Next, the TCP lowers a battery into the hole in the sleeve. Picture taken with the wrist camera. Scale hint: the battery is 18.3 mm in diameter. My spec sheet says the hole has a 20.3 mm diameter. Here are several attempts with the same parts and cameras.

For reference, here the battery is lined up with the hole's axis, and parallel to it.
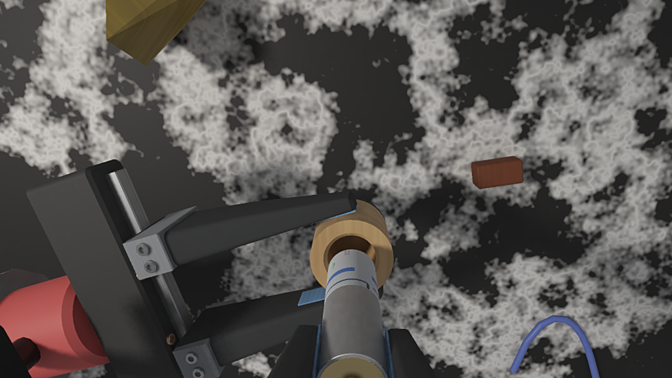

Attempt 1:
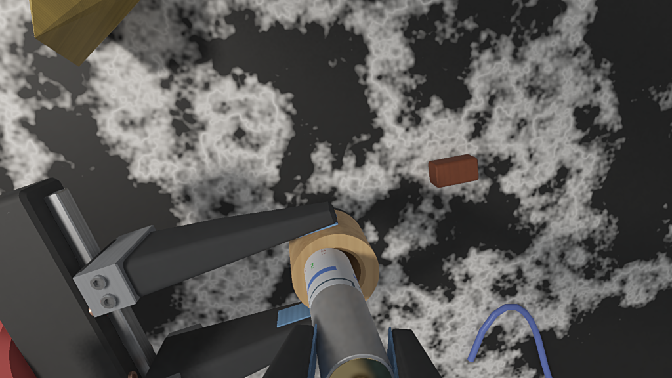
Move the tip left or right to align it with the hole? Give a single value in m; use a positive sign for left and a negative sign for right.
-0.0026
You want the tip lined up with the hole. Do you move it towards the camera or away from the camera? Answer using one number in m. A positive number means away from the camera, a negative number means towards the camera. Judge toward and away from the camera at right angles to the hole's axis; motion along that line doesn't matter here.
0.0036
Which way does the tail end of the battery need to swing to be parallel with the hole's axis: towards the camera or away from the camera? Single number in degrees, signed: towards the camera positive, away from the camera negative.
0
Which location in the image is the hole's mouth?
(336, 275)

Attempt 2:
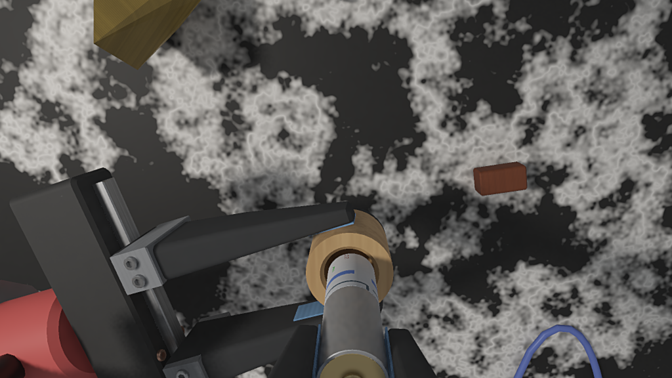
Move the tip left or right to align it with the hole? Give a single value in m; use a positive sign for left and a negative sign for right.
0.0007
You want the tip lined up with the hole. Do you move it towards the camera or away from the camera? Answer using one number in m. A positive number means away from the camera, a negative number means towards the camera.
0.0003
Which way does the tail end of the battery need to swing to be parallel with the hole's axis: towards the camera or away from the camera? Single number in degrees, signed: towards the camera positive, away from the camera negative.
-2
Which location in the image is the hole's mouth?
(349, 274)

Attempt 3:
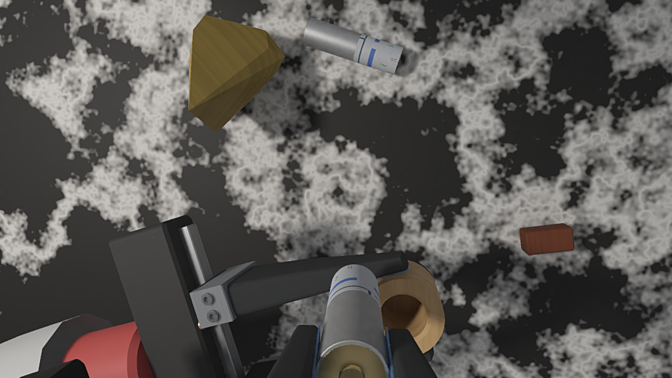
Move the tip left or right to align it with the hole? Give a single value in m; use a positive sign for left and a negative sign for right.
-0.0206
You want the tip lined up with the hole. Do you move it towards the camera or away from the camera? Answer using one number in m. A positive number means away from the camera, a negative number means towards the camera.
0.0169
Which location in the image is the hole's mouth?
(403, 318)

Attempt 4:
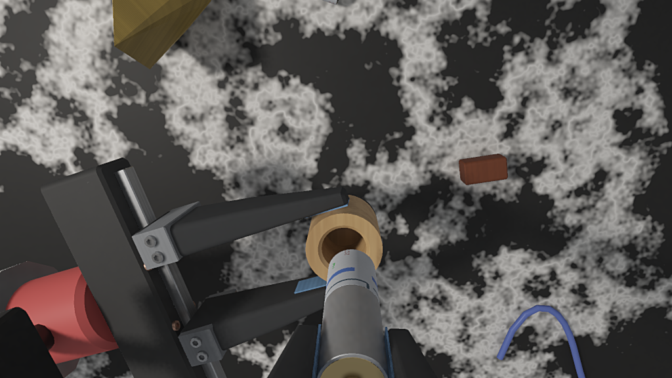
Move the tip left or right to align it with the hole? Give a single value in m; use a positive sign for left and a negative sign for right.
0.0031
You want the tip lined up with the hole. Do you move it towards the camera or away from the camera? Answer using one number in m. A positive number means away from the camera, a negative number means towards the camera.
0.0022
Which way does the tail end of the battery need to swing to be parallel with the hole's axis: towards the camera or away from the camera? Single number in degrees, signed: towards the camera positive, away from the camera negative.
0
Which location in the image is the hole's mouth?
(344, 250)

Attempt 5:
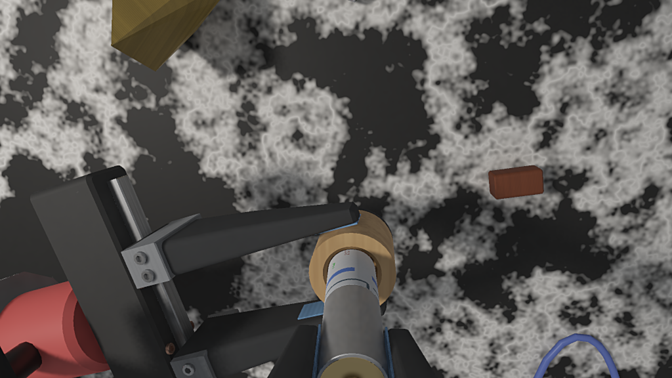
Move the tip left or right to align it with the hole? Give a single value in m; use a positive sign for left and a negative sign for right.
-0.0003
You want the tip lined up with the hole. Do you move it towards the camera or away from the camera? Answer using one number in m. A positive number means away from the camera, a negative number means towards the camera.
0.0024
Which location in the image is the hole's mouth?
(352, 274)
